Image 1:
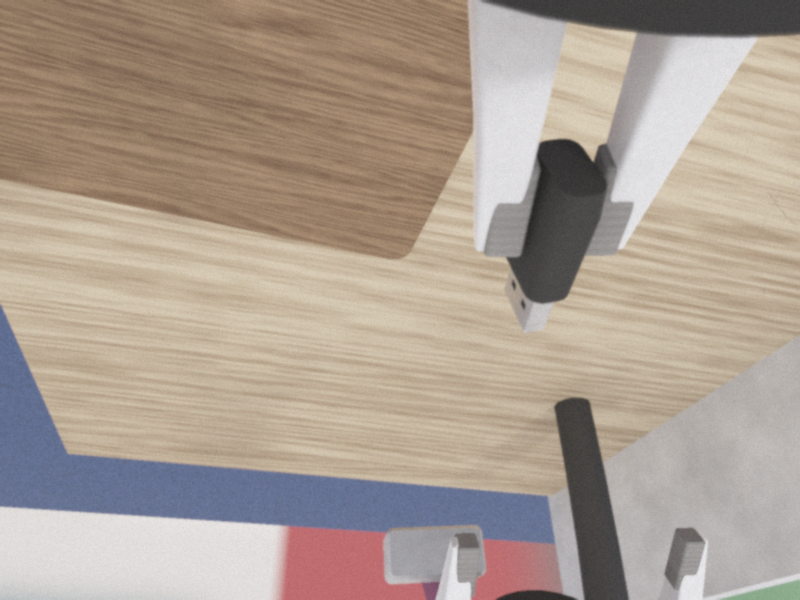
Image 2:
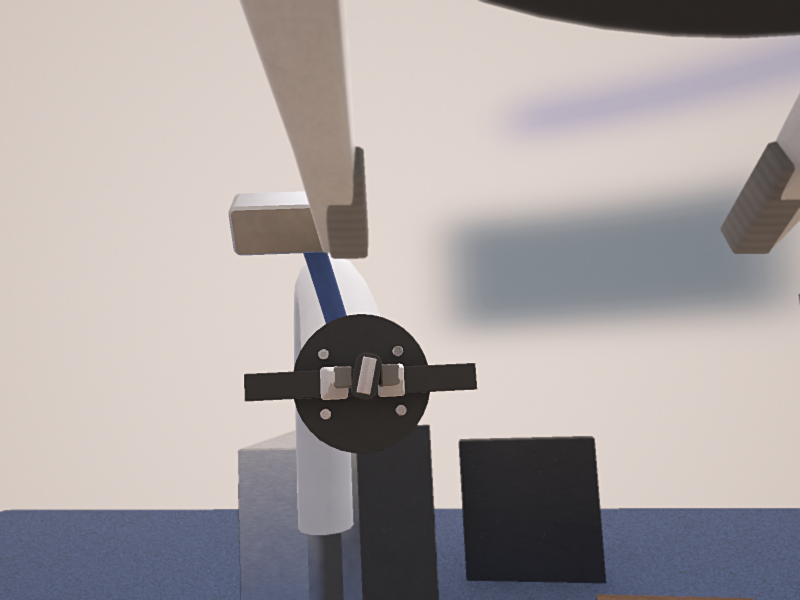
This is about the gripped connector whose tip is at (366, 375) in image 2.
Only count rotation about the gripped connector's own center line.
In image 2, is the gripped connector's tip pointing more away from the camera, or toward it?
Toward

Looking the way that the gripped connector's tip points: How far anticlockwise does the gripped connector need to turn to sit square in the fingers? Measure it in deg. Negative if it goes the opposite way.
-13
